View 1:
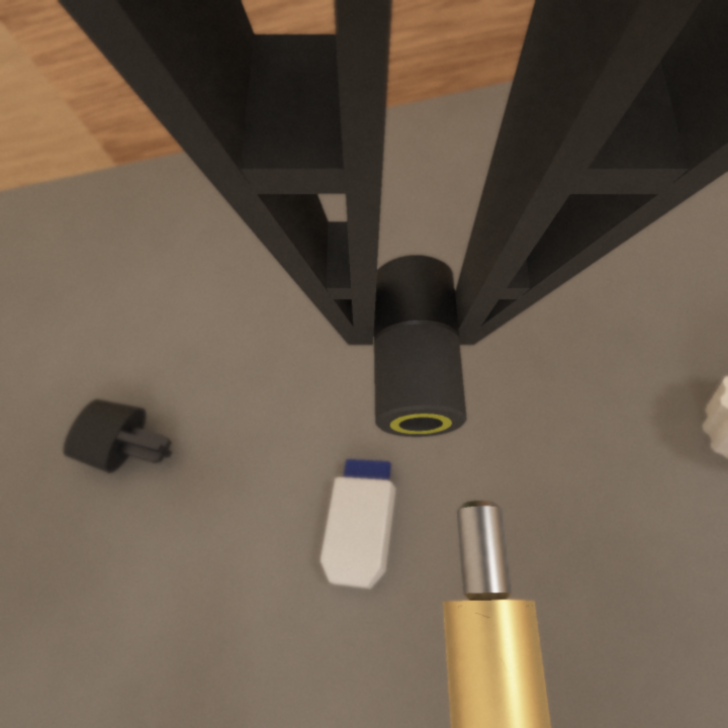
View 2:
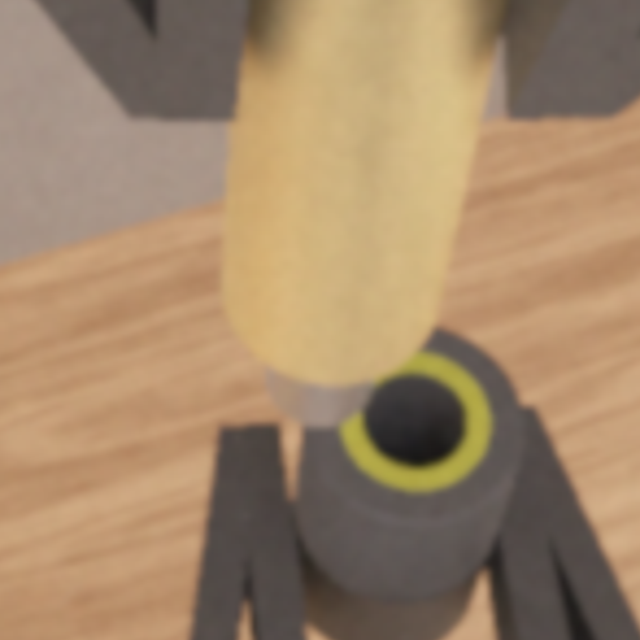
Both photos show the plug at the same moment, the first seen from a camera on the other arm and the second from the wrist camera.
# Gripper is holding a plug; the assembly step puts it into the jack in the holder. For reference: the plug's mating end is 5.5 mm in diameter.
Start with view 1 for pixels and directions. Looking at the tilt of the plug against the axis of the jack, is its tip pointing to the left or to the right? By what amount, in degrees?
0°
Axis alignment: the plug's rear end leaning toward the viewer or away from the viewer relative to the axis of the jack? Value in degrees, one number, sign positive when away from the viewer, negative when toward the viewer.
0
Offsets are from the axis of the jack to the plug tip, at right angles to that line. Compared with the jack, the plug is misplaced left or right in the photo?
Right
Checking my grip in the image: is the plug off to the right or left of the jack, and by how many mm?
Right, 6.6 mm
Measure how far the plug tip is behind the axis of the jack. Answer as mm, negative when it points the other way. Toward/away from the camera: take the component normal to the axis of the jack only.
-1.3
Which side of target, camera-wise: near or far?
Near.
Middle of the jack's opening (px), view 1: (420, 424)
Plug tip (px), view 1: (478, 503)
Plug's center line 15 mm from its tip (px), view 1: (491, 640)
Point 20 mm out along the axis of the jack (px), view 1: (429, 583)
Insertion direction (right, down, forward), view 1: [-0.01, -0.90, 0.43]
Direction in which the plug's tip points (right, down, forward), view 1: [-0.01, -0.90, 0.43]
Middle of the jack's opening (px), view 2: (414, 420)
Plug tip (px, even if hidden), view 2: (318, 384)
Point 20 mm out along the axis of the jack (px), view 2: (452, 252)
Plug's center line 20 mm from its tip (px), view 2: (343, 191)
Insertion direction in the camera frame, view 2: [0.00, 0.50, 0.87]
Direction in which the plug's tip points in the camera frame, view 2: [0.00, 0.50, 0.87]
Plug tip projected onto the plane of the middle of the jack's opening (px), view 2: (307, 467)
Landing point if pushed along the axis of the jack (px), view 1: (470, 418)
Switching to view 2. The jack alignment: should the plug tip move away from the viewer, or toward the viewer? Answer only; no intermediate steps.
Away
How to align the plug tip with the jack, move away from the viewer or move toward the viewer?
Away
